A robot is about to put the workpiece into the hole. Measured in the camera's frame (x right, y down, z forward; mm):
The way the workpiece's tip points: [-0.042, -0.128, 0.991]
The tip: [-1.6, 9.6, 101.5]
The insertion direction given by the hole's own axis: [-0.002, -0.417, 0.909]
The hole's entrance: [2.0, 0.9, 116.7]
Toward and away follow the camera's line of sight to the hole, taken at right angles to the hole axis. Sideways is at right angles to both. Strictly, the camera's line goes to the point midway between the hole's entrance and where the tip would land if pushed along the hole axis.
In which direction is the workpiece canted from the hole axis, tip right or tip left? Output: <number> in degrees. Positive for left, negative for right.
2

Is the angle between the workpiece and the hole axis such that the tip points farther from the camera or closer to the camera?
Farther

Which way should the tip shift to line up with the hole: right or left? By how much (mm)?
3.7 mm right

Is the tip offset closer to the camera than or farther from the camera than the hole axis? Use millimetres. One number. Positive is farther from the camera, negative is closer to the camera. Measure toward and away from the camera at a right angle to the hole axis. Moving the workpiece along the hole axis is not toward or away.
1.6
